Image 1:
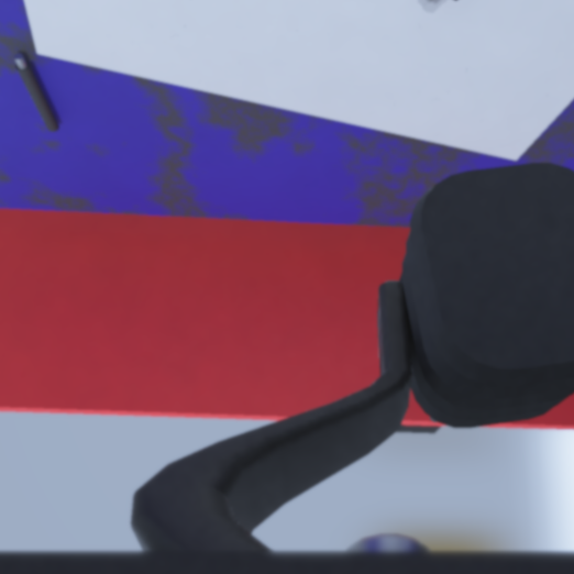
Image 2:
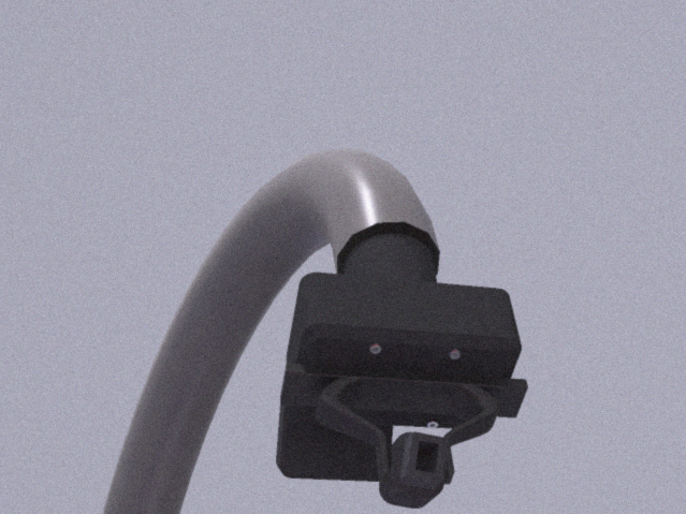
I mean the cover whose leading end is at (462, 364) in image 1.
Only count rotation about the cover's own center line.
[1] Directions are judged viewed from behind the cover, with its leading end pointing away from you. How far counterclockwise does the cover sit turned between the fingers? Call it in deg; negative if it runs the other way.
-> +8
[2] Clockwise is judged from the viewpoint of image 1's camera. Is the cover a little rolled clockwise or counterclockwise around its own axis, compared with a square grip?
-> counterclockwise
